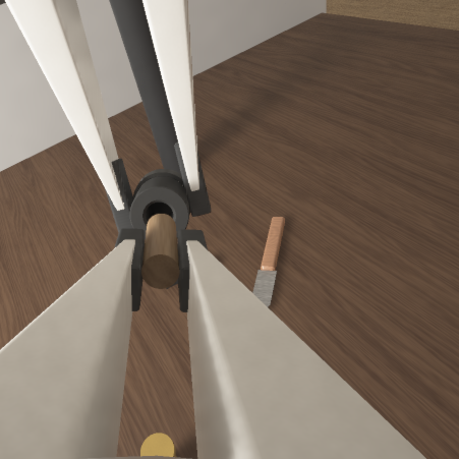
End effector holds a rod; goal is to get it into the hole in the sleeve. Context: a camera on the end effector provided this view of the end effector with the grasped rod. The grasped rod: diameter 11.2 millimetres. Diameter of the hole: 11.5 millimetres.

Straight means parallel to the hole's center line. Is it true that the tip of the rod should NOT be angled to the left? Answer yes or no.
yes
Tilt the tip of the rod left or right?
Right
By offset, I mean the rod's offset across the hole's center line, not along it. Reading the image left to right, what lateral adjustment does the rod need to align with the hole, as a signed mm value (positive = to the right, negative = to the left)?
-2 mm
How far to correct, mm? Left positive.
2 mm
